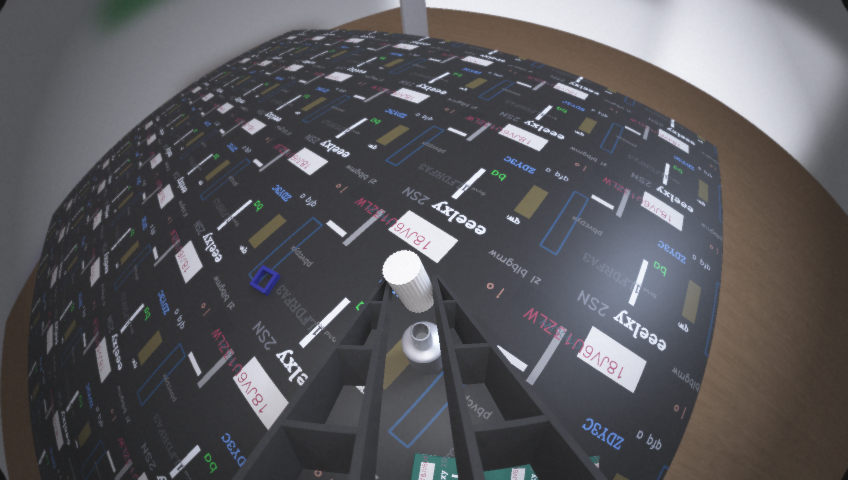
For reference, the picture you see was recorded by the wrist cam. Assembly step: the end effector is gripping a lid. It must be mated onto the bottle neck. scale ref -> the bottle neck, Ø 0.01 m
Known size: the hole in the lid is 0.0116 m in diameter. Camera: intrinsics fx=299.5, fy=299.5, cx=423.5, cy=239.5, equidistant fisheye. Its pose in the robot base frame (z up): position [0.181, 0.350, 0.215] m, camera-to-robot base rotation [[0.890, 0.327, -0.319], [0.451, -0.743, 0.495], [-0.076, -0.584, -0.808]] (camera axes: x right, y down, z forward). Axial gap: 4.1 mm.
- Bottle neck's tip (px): [420, 331]
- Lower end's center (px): [419, 297]
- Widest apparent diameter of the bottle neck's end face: 20 px
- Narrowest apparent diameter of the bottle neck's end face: 19 px
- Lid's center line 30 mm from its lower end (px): [401, 267]
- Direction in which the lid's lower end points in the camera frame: [0.24, 0.58, 0.78]
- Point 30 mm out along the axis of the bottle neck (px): [413, 307]
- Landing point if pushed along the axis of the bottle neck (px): [420, 300]
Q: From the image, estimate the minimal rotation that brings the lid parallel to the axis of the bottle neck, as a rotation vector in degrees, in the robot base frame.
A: [-4, 9, 0]
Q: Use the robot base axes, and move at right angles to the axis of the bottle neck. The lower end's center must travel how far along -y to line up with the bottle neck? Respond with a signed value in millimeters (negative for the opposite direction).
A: 14.8
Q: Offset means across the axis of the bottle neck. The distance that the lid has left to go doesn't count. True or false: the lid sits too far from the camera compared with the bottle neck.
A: True
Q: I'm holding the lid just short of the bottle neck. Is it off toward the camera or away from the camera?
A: It's off away from the camera.
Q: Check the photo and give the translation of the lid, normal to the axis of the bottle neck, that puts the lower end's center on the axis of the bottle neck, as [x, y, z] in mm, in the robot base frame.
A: [7.6, -14.8, 0.0]
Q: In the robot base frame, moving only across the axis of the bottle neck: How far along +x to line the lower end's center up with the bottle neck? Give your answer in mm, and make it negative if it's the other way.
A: 7.6
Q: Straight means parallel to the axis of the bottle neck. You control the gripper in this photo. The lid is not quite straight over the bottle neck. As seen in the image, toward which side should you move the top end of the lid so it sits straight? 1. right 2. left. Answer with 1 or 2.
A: 1
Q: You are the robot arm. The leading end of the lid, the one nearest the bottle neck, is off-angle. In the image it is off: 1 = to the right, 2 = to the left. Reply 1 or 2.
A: 1
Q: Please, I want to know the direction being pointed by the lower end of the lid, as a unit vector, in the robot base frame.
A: [0.16, 0.06, -0.99]
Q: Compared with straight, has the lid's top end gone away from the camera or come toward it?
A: Away
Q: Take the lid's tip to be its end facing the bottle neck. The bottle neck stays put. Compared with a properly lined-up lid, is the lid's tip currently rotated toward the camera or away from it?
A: The tip is rotated 3° toward the camera.
